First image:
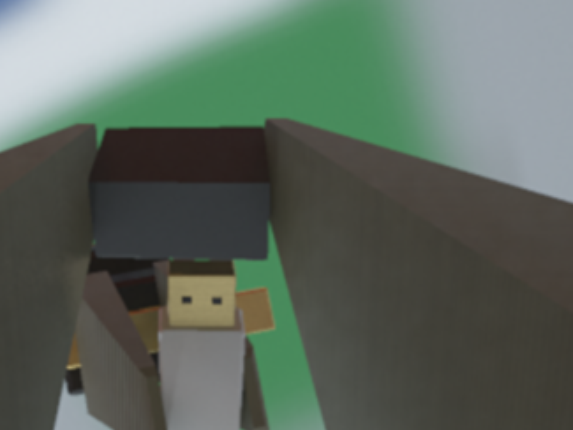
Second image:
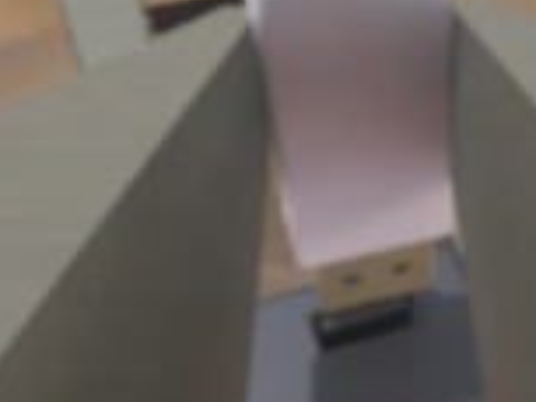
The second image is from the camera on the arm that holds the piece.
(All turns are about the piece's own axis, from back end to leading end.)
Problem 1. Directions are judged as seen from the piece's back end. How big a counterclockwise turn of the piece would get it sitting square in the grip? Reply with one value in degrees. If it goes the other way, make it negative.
-13
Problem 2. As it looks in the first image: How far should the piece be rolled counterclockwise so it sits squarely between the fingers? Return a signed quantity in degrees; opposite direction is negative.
13
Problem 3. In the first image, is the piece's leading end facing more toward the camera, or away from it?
Toward
